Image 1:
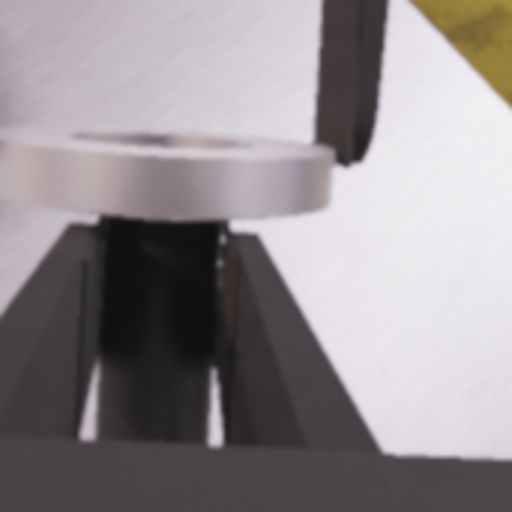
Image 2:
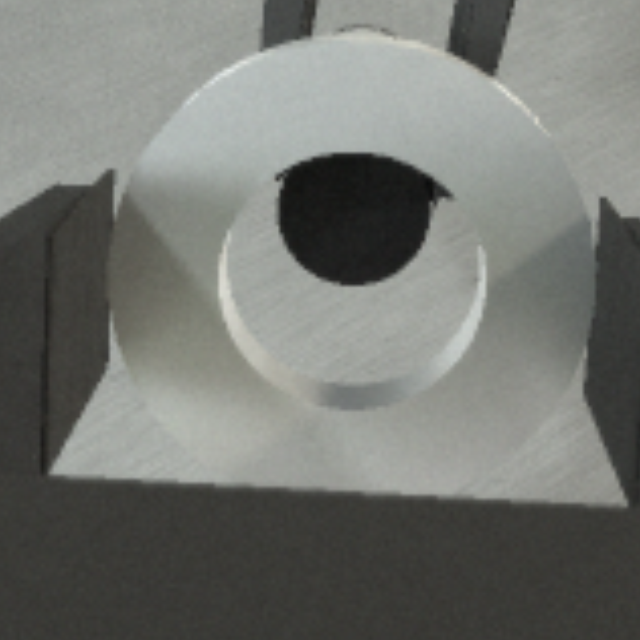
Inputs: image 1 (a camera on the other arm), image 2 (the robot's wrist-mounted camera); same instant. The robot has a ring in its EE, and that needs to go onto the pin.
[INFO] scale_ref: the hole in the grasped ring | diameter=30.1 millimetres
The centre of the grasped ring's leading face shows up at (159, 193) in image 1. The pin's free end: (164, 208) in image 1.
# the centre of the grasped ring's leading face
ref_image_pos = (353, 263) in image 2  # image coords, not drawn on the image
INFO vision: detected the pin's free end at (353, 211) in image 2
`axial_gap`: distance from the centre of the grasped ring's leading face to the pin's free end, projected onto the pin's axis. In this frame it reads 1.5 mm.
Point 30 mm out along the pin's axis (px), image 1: (175, 14)
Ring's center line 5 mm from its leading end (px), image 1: (161, 162)
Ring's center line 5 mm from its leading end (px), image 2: (353, 274)
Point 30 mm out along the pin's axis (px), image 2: (349, 278)
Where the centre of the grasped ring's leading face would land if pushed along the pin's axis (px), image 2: (354, 260)
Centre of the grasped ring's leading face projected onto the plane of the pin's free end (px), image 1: (158, 203)
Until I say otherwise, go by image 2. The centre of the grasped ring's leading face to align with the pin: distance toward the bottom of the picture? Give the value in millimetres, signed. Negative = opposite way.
-5.9
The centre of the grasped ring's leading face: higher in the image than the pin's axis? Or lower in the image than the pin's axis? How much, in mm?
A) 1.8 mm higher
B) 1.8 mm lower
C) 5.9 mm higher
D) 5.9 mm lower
D
